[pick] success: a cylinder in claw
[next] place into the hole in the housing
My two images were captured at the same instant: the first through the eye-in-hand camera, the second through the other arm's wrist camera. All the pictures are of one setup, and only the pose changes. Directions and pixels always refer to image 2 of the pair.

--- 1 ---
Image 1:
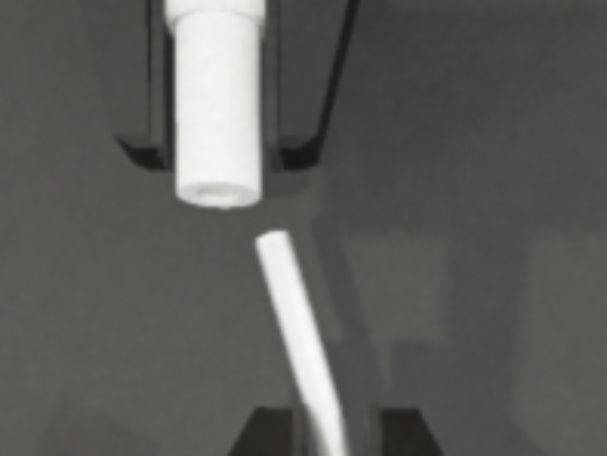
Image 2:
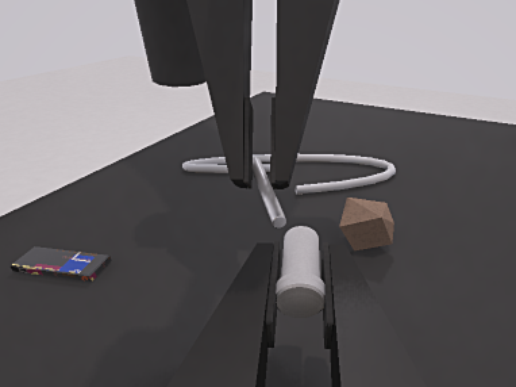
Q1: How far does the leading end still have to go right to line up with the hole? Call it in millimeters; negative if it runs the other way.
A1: +8
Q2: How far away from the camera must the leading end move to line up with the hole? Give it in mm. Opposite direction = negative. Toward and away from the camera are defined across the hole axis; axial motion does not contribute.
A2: +2
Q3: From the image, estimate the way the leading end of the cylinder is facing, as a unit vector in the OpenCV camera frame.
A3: [0.28, 0.68, -0.68]

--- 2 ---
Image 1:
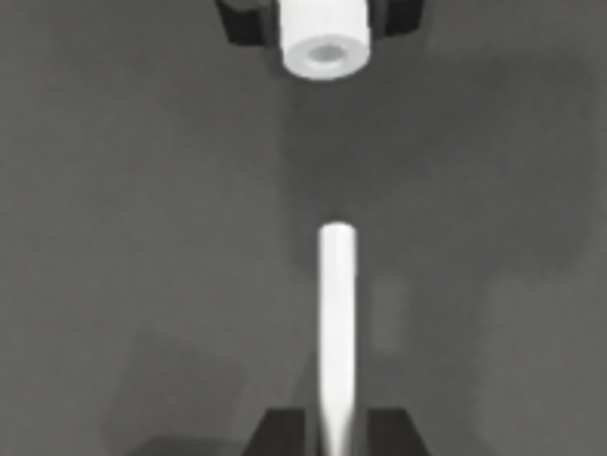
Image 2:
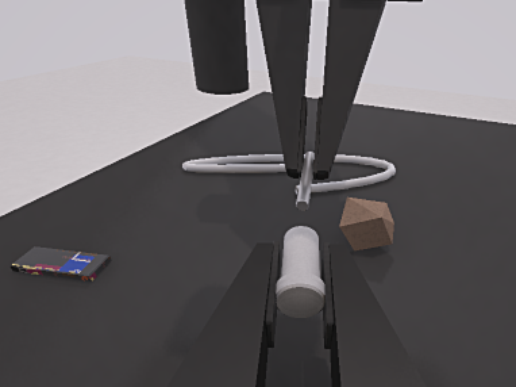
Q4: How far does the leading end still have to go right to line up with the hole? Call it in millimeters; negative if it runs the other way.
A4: 0
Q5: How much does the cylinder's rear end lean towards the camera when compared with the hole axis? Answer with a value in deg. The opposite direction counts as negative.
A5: -1.8
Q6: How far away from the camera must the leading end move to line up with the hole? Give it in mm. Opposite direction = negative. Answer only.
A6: -1
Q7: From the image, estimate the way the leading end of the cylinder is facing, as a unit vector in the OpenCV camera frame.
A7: [-0.08, 0.68, -0.73]

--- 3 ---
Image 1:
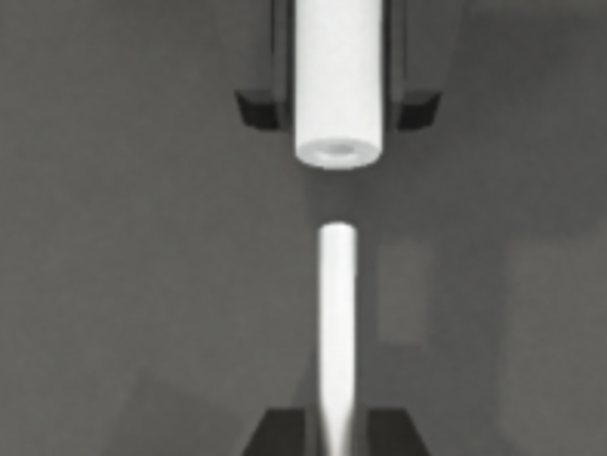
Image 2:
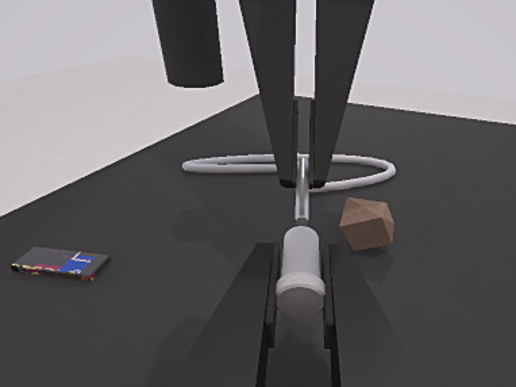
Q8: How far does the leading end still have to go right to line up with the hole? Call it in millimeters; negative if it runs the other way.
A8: 0
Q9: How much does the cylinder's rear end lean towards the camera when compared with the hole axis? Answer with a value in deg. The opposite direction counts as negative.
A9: 0.0
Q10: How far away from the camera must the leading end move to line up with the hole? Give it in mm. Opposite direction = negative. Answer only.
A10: 0
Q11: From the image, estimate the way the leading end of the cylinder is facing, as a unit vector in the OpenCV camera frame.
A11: [-0.01, 0.70, -0.71]

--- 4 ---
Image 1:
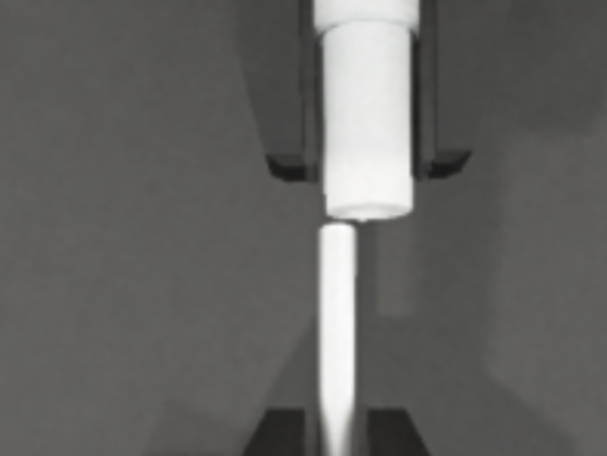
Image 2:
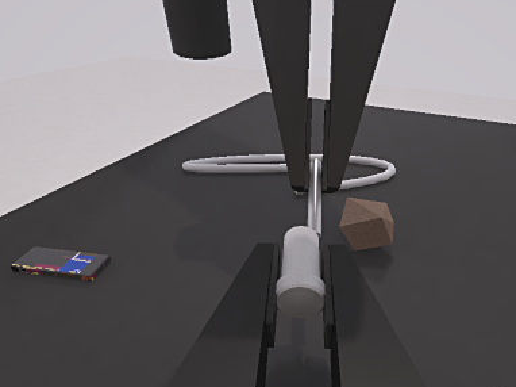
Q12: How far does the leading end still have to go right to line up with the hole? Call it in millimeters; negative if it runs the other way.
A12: -4
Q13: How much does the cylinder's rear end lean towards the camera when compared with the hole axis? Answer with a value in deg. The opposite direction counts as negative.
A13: +4.9
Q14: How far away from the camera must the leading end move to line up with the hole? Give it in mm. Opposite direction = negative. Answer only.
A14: 0
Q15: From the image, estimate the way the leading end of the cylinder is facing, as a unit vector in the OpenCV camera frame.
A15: [-0.04, 0.76, -0.65]

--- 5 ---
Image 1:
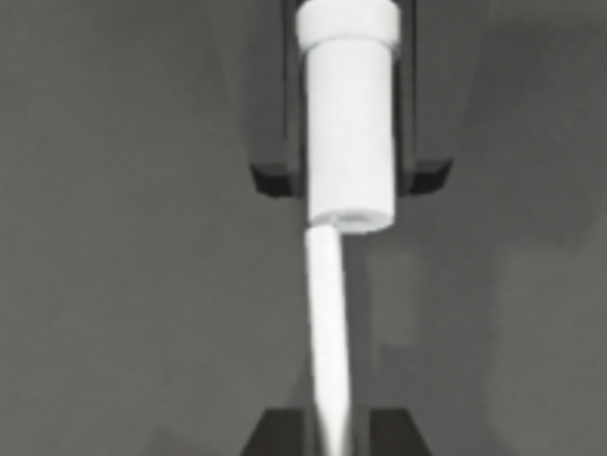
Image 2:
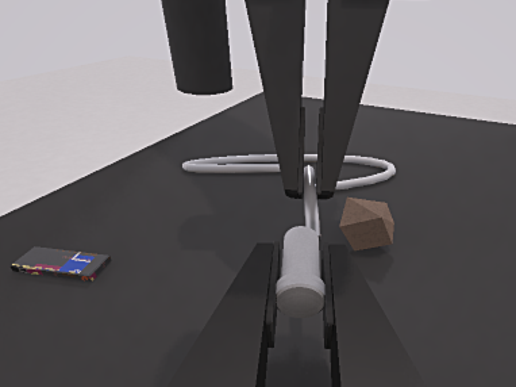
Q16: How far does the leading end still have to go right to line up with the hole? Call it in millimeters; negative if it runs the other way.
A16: -4
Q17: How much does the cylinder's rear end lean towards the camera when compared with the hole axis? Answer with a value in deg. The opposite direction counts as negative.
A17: +1.7
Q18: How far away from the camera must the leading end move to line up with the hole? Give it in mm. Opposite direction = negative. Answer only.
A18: 0
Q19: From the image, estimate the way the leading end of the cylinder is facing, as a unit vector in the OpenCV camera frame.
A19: [0.03, 0.72, -0.69]
